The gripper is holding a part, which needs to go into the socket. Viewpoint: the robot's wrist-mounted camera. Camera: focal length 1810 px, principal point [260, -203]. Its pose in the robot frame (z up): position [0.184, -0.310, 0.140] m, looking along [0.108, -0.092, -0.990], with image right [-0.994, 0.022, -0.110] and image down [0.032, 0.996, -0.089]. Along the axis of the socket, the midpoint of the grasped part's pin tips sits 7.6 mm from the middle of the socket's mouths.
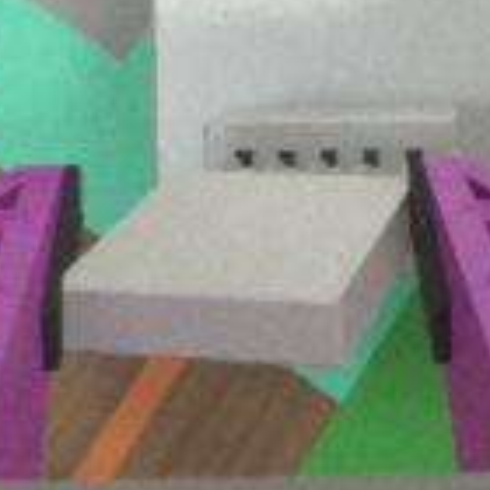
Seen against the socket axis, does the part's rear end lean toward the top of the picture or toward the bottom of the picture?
Down

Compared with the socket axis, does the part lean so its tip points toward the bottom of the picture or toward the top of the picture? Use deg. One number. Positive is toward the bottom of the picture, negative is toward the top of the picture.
-11.4

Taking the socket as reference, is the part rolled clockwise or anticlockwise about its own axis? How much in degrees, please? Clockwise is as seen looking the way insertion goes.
0.0°

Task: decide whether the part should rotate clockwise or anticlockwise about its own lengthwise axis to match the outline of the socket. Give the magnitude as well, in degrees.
0.0°

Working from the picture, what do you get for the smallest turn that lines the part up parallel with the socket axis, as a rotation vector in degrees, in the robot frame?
[11, -10, 0]

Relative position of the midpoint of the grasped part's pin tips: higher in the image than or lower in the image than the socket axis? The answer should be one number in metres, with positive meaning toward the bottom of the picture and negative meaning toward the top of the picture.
0.000

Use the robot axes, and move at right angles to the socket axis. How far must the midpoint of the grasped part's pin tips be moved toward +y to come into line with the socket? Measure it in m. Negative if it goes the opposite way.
0.000

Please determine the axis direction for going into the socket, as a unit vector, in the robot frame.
[0.00, 0.00, -1.00]
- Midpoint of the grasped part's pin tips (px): [321, 169]
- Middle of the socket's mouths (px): [328, 158]
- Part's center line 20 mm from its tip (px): [247, 261]
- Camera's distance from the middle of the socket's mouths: 15.2 cm
